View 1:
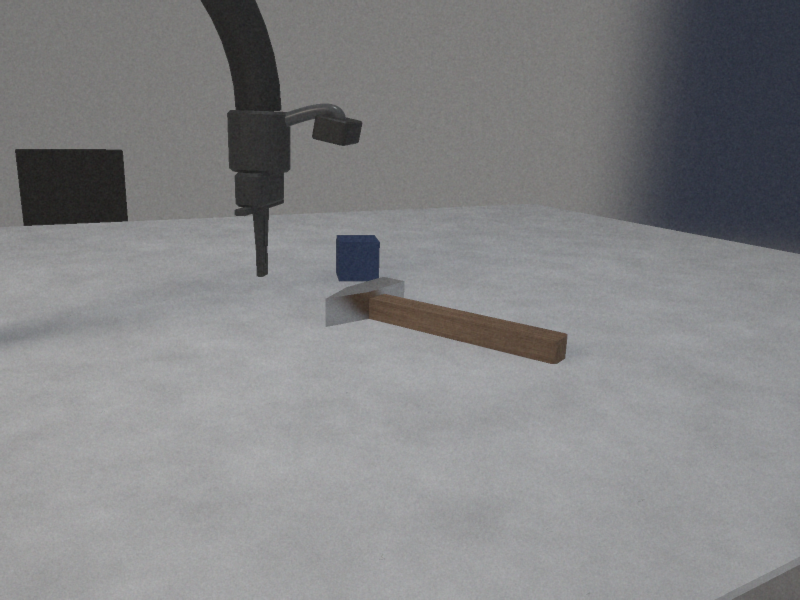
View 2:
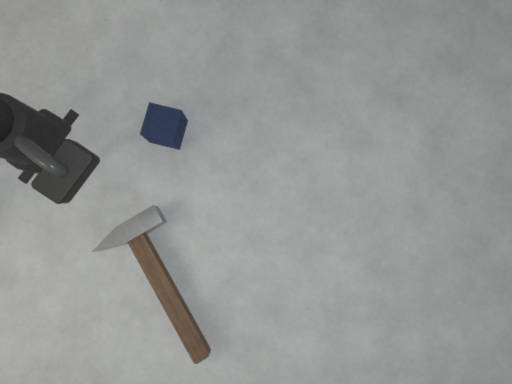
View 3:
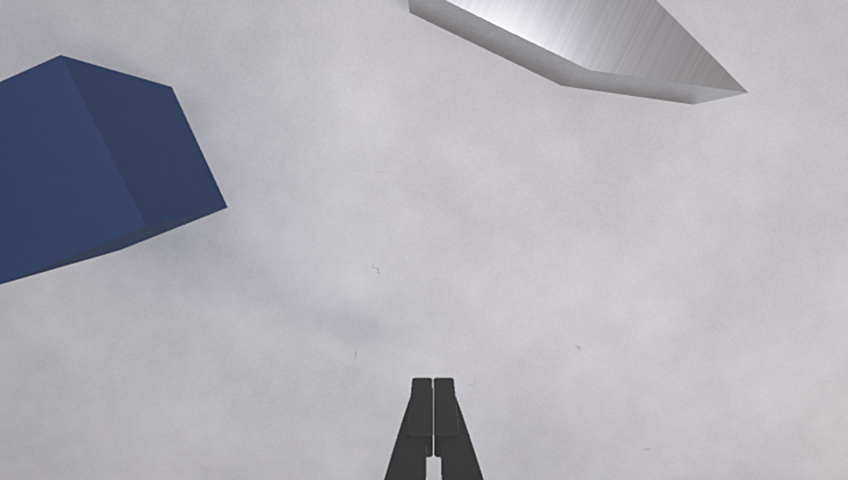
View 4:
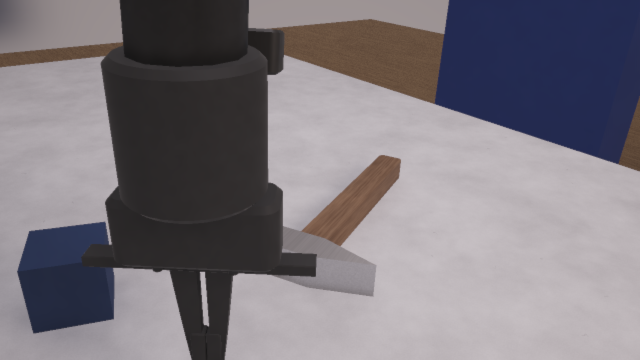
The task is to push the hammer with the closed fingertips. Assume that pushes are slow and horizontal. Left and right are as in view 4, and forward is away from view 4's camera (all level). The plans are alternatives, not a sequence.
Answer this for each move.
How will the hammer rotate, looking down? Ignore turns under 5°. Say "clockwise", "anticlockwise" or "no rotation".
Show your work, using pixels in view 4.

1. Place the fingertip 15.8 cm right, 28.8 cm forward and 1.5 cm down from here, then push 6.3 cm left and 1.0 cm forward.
Center of mass: (303, 249)
Path: (414, 178) to (353, 172)
Looking along the push, its line passes 16.7 cm right of the center of mass.
Pushing on the right turns it counterclockwise.
Answer: anticlockwise

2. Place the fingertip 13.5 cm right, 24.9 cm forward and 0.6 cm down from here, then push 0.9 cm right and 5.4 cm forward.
Center of mass: (303, 249)
Path: (397, 186) to (399, 164)
Looking along the push, its line passes 7.0 cm right of the center of mass.
The fingertip meets that side 73° from head-on, so it slides along it, and the force ends up near the center of mass.
Answer: no rotation

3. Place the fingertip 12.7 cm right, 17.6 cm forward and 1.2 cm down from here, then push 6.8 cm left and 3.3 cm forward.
Center of mass: (303, 249)
Path: (399, 231) to (320, 209)
Looking along the push, its line passes 7.1 cm right of the center of mass.
Pushing on the right turns it counterclockwise.
Answer: anticlockwise

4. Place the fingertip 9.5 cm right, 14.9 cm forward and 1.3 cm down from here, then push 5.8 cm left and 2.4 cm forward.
Center of mass: (303, 249)
Path: (364, 248) to (293, 231)
Looking along the push, its line passes 3.0 cm right of the center of mass.
Pushing on the right turns it counterclockwise.
Answer: anticlockwise

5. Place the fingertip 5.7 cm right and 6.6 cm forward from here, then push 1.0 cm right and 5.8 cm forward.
Center of mass: (303, 249)
Path: (318, 300) to (331, 250)
Looking along the push, its line passes 2.3 cm right of the center of mass.
Pushing on the right turns it counterclockwise.
Answer: anticlockwise

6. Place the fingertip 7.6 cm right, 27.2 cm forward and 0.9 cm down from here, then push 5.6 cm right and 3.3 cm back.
Center of mass: (303, 249)
Path: (336, 177) to (395, 194)
Looking along the push, its line passes 13.2 cm left of the center of mass.
Pushing on the left turns it clockwise.
Answer: clockwise

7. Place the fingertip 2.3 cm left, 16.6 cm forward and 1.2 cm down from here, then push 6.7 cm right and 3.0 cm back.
Center of mass: (303, 249)
Path: (220, 231) to (300, 254)
Looking along the push, its line passes 0.2 cm right of the center of mass.
That leaves almost no lever to turn it.
Answer: no rotation

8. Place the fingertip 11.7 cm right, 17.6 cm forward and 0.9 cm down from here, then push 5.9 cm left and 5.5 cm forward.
Center of mass: (303, 249)
Path: (388, 228) to (318, 195)
Looking along the push, its line passes 7.7 cm right of the center of mass.
Pushing on the right turns it counterclockwise.
Answer: anticlockwise
